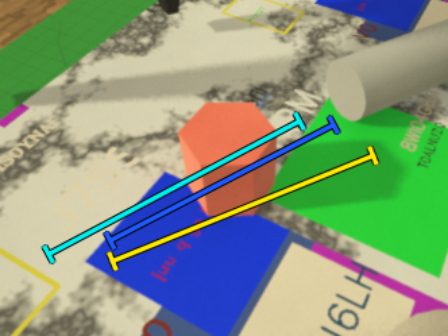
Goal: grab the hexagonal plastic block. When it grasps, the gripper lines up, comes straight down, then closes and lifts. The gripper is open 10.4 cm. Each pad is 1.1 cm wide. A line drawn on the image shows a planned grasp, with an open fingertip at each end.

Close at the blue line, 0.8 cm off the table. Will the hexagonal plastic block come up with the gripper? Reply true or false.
true
